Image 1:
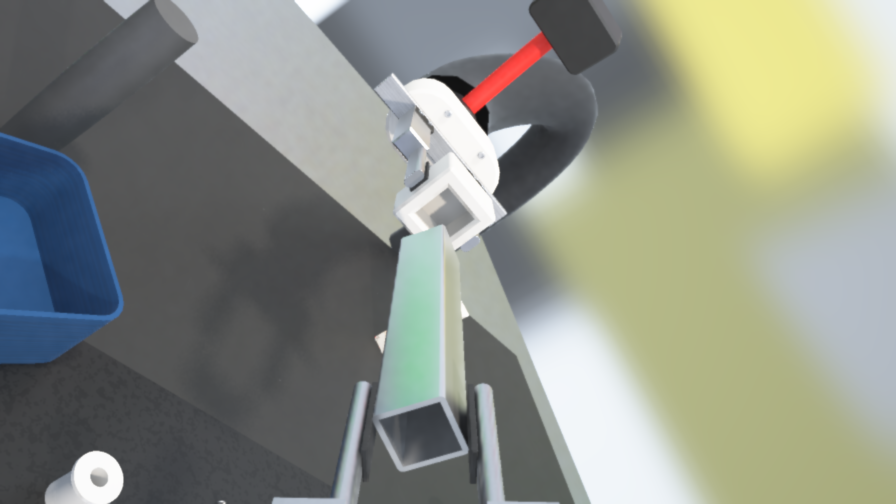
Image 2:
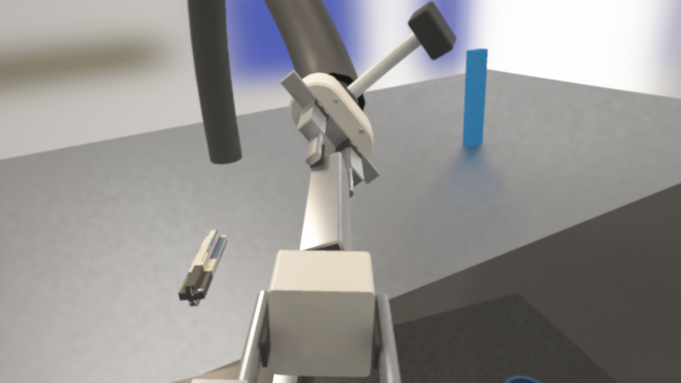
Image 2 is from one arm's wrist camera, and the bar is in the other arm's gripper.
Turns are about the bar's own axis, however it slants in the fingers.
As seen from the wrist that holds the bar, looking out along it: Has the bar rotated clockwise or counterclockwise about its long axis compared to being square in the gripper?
Counterclockwise

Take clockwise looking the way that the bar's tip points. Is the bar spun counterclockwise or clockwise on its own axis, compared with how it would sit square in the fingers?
Counterclockwise

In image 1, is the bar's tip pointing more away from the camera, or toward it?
Away

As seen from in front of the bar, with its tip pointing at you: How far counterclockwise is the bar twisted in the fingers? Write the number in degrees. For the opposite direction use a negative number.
-22

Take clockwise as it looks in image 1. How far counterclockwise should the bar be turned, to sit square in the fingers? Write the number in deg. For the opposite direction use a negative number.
-22
